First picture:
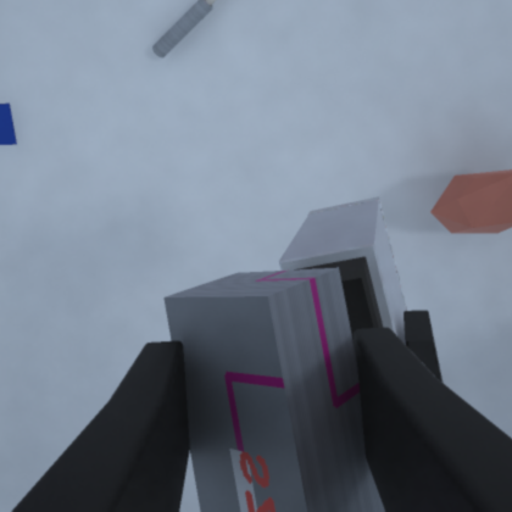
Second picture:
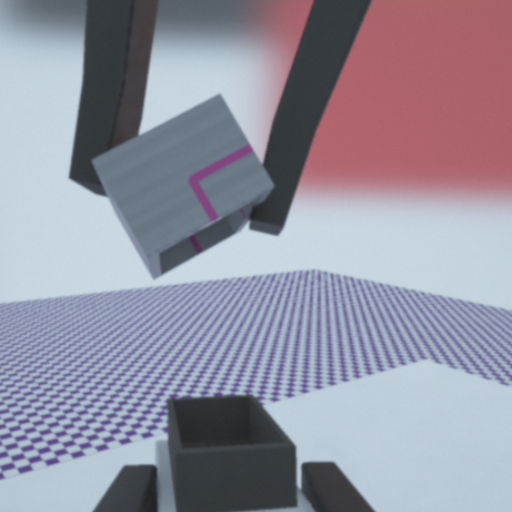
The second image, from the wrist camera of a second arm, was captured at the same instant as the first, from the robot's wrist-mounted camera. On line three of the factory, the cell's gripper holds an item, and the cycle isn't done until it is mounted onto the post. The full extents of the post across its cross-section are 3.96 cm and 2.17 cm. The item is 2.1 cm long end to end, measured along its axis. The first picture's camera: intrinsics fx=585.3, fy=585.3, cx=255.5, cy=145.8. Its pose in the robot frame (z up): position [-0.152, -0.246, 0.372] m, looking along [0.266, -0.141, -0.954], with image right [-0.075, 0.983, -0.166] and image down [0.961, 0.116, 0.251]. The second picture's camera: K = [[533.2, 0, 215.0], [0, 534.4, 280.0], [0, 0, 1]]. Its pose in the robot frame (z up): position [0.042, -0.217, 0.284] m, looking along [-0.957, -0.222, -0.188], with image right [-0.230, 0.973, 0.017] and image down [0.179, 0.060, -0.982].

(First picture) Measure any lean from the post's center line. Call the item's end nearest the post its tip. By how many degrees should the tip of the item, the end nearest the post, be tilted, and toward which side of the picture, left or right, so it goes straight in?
28.5° to the left
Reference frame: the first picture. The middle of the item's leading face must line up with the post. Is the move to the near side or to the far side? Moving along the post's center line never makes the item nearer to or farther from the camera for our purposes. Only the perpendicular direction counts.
far side
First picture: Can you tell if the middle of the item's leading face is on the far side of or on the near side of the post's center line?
near side
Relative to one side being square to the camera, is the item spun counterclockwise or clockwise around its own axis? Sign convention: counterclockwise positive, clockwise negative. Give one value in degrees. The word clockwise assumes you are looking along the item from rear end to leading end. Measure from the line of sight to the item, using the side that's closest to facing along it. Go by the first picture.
-26.8
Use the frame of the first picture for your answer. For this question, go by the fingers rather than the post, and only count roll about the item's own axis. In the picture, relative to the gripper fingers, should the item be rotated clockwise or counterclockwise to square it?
It should be rotated clockwise.
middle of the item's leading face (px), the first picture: (305, 381)
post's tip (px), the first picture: (341, 346)
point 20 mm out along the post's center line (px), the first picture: (334, 383)
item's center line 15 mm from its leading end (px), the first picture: (256, 412)
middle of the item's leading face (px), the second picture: (203, 241)
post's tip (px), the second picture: (221, 418)
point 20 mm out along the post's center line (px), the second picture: (219, 324)
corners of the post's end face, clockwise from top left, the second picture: (166, 398), (252, 394), (296, 446), (175, 453)
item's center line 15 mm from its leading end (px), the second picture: (171, 185)
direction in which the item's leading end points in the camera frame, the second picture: [0.50, 0.87, -0.04]
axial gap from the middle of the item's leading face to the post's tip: 38.1 mm
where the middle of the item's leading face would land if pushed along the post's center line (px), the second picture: (206, 406)
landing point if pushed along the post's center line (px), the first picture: (325, 312)
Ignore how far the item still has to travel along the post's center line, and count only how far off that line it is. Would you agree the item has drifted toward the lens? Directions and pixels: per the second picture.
No
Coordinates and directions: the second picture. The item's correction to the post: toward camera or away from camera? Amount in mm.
Toward camera, 9.6 mm.
